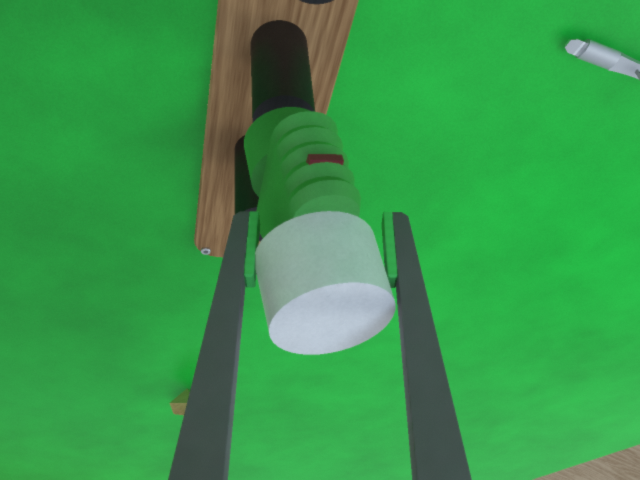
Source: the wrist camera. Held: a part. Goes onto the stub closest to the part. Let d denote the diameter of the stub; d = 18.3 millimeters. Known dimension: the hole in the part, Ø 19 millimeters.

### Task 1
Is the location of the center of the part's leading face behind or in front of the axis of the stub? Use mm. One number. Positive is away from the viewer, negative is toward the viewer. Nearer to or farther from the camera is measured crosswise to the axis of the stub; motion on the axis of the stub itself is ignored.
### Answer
-2.8

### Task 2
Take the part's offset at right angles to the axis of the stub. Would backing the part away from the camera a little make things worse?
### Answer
No
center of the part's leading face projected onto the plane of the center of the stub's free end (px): [283, 113]
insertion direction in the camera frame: [-0.08, -0.78, 0.62]
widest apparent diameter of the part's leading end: 84 px
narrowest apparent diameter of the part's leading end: 62 px
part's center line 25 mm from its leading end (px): [303, 207]
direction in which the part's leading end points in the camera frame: [-0.21, -0.76, 0.61]
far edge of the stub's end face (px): [286, 144]
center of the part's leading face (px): [285, 139]
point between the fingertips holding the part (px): [320, 217]

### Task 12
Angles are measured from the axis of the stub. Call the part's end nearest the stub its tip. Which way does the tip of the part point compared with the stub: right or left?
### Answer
Left
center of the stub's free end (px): [284, 120]
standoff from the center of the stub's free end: 10.9 mm
